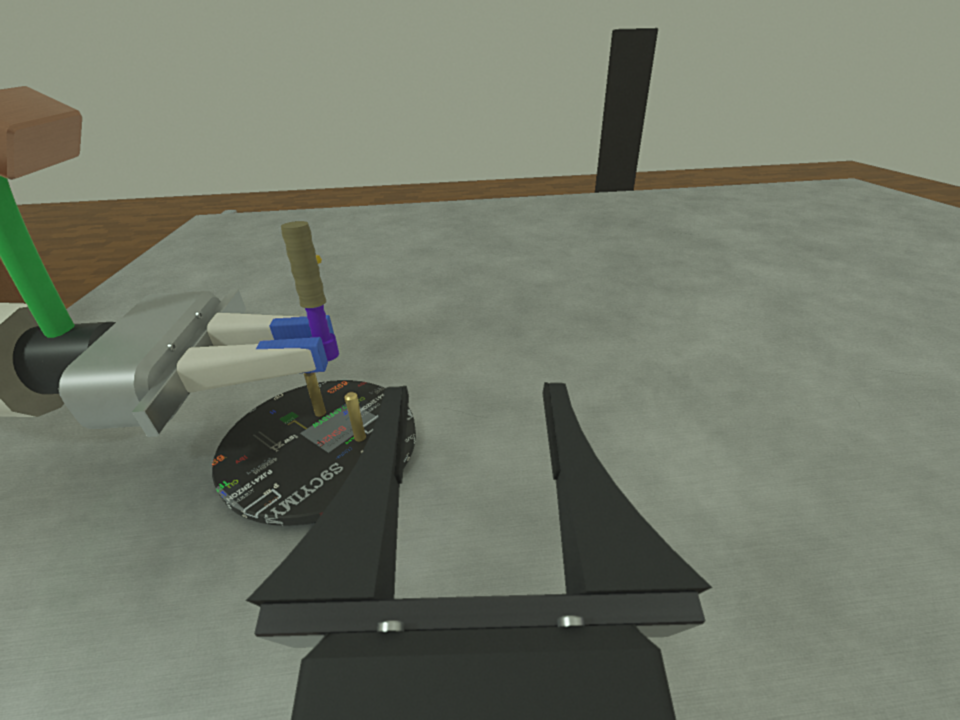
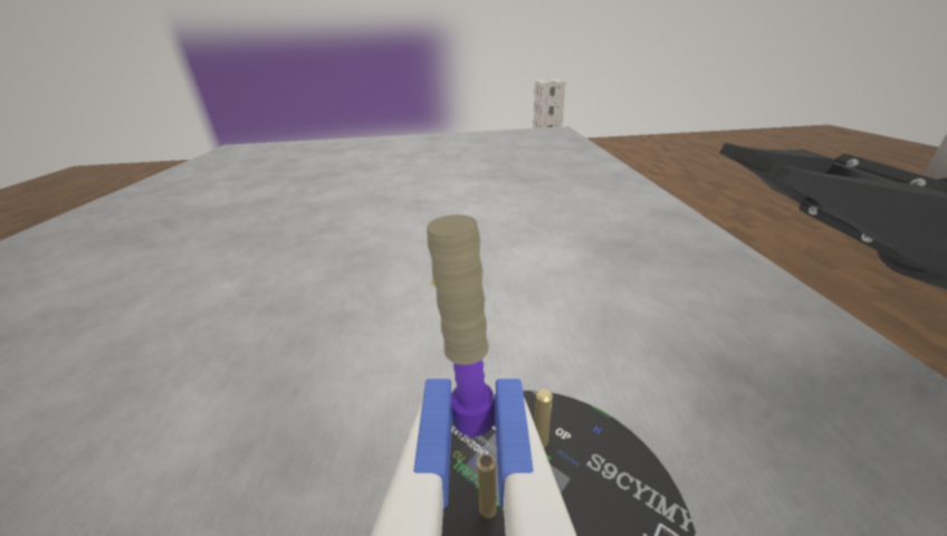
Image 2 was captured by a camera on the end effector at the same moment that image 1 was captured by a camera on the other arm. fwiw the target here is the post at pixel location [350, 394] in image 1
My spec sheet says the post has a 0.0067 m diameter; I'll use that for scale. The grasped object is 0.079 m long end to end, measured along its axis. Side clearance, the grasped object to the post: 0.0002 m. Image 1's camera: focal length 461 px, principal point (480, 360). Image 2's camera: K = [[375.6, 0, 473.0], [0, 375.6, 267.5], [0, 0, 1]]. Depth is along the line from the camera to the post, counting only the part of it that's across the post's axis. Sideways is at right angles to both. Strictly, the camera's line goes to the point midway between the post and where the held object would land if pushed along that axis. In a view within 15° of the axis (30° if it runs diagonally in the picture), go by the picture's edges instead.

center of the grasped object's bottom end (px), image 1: (326, 355)
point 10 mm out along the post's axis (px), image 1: (347, 380)
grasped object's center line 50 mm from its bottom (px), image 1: (307, 277)
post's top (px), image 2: (544, 393)
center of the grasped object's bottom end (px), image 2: (474, 418)
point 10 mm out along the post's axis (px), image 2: (545, 376)
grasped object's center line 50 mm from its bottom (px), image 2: (462, 312)
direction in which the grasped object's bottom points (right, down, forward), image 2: [0.08, 0.86, 0.51]
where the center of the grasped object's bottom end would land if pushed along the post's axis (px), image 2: (475, 433)
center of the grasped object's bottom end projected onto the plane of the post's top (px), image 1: (329, 367)
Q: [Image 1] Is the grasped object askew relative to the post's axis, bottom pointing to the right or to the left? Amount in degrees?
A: 0 degrees
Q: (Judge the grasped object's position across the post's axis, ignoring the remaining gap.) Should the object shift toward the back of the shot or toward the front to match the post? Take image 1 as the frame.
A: Toward the front
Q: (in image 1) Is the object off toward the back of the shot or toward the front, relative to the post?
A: Toward the back
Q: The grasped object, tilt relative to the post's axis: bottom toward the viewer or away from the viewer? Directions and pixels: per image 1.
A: toward
